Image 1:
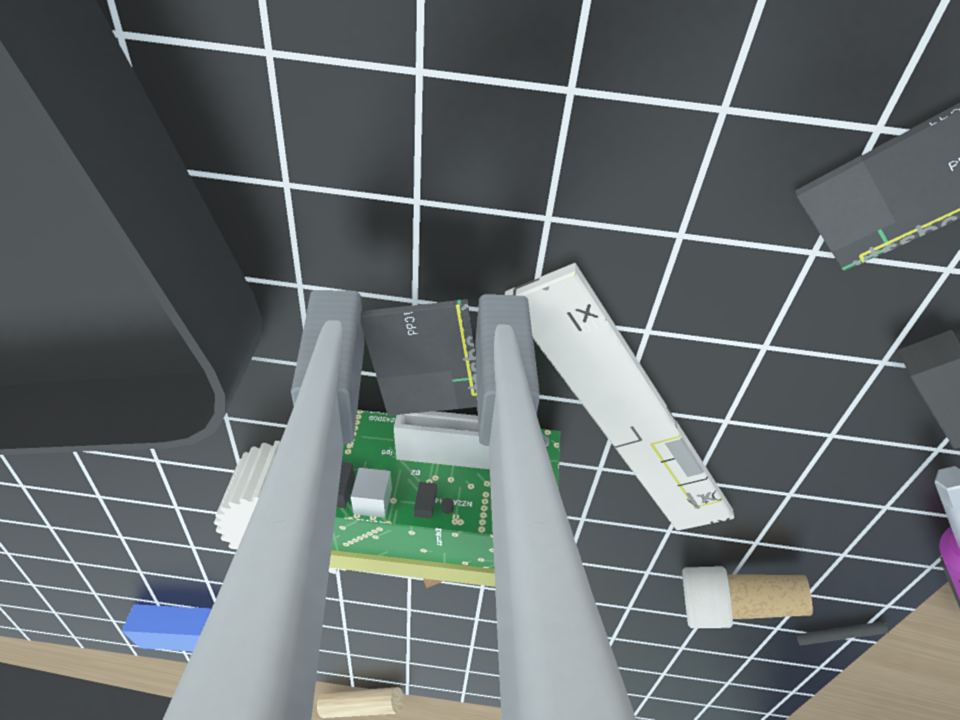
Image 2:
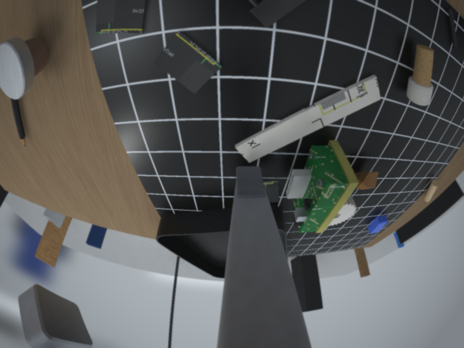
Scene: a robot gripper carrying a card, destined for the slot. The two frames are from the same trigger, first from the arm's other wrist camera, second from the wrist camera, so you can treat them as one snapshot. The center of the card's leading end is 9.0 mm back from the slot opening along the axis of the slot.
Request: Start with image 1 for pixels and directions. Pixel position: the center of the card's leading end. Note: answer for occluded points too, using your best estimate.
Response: (436, 408)
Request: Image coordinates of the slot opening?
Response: (450, 423)
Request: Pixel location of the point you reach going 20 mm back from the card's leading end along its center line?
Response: (422, 348)
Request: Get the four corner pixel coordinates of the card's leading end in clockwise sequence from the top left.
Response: (388, 410), (483, 400), (484, 406), (388, 416)
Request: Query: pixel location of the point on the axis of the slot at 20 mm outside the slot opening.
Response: (450, 370)
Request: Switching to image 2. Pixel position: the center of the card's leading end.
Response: (278, 190)
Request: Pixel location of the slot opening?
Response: (289, 184)
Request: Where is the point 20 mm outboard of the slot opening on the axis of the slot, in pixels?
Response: (264, 185)
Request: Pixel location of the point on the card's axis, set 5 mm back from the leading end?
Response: (272, 191)
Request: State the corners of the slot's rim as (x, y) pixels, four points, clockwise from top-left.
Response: (292, 172), (293, 176), (287, 195), (286, 192)
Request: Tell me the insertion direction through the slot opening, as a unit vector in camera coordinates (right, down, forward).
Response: [1.00, -0.02, -0.03]
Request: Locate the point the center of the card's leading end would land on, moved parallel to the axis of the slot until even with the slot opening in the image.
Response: (289, 190)
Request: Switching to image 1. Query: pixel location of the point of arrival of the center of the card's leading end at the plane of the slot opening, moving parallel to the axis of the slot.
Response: (436, 431)
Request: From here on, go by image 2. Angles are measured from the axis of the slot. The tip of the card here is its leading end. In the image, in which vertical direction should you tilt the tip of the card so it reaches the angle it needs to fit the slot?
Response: Down
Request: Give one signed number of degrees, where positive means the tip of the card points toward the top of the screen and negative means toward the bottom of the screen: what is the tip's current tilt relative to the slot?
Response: 3.2
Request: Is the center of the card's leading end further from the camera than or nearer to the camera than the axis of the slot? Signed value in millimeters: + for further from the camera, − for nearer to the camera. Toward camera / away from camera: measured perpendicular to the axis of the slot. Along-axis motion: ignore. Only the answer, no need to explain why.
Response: 0.7
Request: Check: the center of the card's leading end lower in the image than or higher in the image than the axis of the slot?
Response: lower
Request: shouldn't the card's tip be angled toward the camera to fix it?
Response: no
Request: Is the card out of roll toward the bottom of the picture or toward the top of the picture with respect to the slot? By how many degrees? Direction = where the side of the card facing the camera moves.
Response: up, 8.0°
